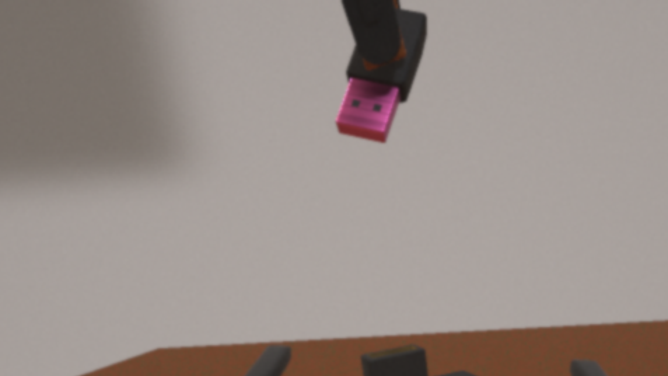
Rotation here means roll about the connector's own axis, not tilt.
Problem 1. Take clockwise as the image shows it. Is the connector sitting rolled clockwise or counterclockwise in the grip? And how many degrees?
counterclockwise, 12 deg

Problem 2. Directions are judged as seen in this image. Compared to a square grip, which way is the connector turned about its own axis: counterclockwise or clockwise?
counterclockwise

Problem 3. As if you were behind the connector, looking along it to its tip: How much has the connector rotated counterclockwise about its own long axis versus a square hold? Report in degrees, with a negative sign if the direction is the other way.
-12
